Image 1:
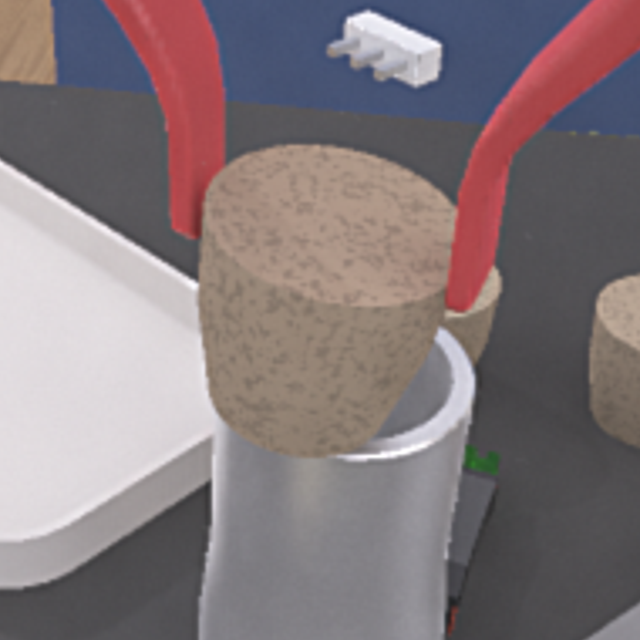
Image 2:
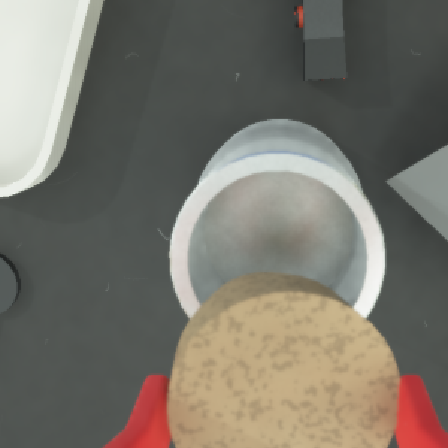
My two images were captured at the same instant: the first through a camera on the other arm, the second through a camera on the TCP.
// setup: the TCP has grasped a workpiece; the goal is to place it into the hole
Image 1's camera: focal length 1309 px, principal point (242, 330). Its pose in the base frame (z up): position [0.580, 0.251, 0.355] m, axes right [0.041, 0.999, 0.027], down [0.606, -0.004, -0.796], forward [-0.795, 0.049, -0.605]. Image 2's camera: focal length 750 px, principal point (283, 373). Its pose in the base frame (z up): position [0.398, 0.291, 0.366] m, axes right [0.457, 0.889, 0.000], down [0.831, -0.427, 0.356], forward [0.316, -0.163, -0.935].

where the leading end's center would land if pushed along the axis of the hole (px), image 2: (264, 333)
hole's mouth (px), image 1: (344, 368)
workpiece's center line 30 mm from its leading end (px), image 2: (285, 404)
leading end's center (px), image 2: (264, 340)
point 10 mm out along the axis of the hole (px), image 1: (349, 316)

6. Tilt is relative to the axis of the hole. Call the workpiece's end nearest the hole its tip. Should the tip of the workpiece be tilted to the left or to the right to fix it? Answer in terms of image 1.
The tip should be tilted to the right.
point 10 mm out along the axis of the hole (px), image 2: (277, 276)

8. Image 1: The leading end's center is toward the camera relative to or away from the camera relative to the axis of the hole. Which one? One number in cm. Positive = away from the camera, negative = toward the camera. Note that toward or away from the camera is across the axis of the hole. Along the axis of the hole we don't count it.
-1.20

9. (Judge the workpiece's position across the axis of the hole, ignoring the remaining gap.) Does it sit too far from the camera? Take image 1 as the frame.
No.

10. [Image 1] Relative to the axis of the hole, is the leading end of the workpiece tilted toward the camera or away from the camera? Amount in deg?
away, 2.6°
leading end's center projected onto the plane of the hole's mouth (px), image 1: (295, 415)
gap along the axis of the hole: 0.45 cm
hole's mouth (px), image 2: (277, 263)
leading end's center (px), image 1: (297, 392)
